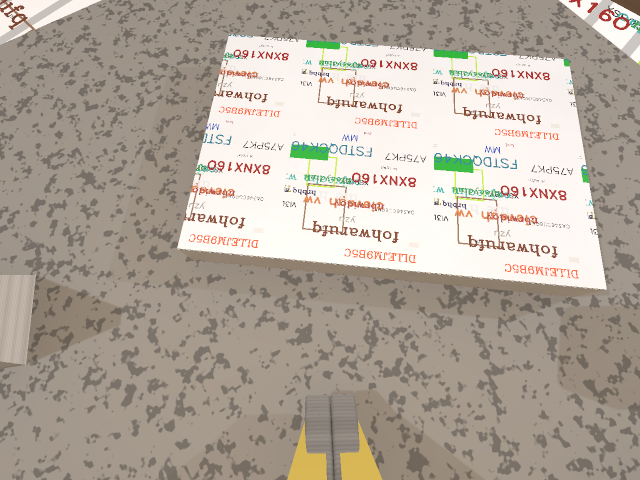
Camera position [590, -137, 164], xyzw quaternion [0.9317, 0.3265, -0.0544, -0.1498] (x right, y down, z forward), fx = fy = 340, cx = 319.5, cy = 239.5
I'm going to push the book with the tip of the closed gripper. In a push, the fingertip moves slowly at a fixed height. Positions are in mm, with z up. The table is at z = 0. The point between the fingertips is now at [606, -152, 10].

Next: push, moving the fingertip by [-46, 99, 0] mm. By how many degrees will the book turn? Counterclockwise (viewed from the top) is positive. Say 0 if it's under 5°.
0

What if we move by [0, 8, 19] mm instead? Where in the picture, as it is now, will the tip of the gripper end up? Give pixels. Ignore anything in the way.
[345, 397]
